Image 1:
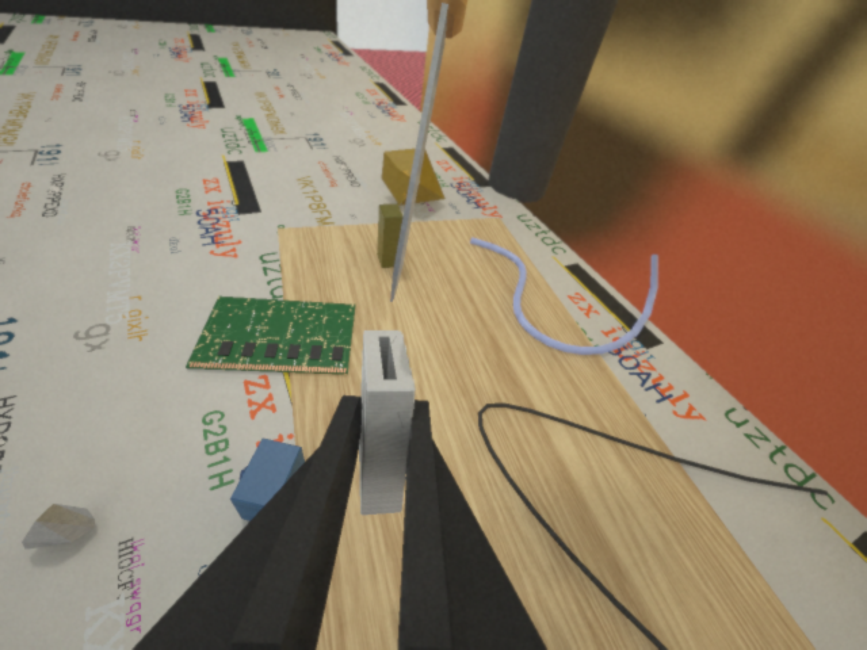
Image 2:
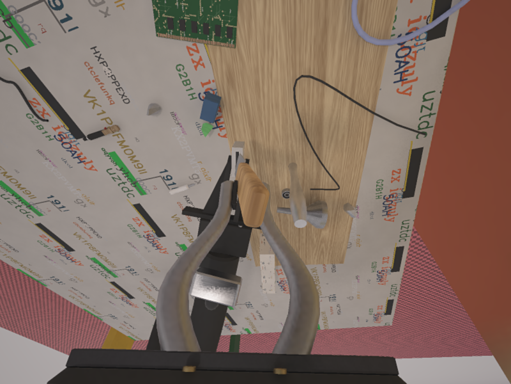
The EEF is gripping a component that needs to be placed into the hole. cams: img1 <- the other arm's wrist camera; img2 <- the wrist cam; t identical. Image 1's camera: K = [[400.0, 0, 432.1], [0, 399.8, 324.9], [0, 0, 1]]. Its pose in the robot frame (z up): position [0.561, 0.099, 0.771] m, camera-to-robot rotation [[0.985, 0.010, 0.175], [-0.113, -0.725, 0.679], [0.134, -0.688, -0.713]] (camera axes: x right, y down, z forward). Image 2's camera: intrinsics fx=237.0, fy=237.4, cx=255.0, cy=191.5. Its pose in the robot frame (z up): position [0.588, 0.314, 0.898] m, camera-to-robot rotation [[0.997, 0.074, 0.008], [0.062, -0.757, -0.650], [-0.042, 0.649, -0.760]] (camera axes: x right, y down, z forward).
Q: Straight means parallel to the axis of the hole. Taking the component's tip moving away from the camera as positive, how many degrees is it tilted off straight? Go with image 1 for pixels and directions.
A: -7°
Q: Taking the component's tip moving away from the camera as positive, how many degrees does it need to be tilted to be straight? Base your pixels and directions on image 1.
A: 7°
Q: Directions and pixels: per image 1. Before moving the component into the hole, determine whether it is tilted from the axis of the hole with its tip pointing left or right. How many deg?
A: Left, 6°
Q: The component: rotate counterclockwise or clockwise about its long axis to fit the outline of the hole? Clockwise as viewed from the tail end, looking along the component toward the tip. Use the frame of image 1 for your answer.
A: Counterclockwise
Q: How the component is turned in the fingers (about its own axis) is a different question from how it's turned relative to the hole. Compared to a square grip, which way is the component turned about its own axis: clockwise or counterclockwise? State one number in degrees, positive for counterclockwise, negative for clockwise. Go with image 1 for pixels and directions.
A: -11
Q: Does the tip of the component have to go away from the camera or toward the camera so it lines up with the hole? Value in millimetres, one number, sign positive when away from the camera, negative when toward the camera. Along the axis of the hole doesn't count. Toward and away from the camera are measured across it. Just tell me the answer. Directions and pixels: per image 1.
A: -3.5
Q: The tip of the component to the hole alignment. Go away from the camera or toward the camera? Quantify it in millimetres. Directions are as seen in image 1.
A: Toward, 3.5 mm
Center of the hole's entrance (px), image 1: x=386, y=356
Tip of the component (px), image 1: x=393, y=297
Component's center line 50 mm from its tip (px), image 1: x=431, y=93
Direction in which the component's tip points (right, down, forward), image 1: [-0.21, 0.93, 0.30]
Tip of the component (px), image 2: x=237, y=163
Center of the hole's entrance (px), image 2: x=237, y=162
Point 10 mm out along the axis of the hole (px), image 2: x=236, y=164
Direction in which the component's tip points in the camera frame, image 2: [-0.13, -0.25, 0.96]
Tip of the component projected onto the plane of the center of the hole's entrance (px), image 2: x=238, y=159
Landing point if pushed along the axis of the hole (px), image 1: x=389, y=350
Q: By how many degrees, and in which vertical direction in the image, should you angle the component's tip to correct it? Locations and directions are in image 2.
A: 6° up
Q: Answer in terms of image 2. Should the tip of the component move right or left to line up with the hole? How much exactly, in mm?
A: Left, 1.1 mm
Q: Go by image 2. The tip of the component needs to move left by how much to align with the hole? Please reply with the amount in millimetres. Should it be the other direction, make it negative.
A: 1.1
